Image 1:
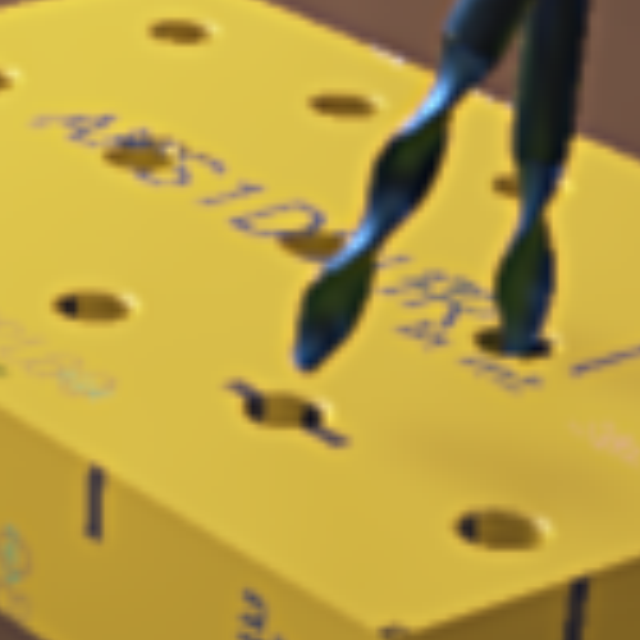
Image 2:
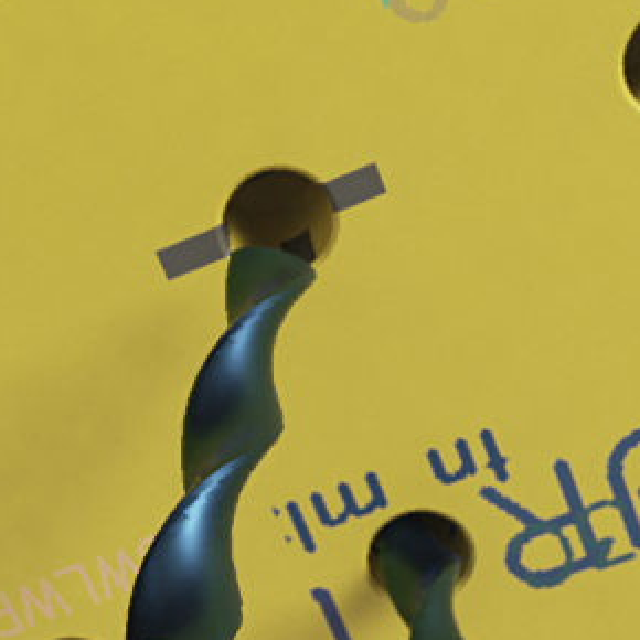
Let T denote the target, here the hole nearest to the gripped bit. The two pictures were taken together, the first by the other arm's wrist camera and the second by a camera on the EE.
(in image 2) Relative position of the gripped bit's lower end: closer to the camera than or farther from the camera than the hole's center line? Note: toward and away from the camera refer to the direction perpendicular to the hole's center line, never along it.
farther
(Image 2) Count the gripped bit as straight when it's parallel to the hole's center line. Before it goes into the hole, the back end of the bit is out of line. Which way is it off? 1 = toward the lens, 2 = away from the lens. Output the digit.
2
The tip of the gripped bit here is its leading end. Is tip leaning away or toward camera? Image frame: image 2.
toward
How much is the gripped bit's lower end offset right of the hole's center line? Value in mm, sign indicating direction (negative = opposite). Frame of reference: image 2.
-0.7
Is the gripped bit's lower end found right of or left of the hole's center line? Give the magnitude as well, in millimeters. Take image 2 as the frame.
left, 0.7 mm
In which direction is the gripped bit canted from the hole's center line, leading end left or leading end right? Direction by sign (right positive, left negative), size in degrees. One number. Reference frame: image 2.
+15
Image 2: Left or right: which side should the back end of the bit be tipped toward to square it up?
Right
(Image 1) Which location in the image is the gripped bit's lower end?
(303, 358)
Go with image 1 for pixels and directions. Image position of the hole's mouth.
(285, 410)
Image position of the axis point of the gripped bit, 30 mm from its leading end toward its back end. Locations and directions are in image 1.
(464, 59)
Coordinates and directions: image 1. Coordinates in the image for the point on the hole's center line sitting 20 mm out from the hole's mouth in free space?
(305, 190)
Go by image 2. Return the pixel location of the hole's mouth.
(277, 224)
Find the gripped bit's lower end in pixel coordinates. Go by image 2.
(273, 265)
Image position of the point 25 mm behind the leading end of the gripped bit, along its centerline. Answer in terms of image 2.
(196, 569)
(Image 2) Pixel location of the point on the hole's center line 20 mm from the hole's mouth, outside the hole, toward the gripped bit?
(301, 343)
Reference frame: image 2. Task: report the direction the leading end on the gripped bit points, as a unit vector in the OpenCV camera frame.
[0.22, -0.63, 0.75]
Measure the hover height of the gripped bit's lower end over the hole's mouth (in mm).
5.0 mm
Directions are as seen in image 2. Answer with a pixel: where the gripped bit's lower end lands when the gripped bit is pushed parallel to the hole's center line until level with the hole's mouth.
(268, 239)
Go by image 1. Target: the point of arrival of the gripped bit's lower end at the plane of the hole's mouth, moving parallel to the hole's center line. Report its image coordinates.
(299, 412)
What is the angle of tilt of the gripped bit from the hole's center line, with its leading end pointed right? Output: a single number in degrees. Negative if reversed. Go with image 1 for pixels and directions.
-20
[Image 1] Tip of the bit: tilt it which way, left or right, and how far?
20° to the right
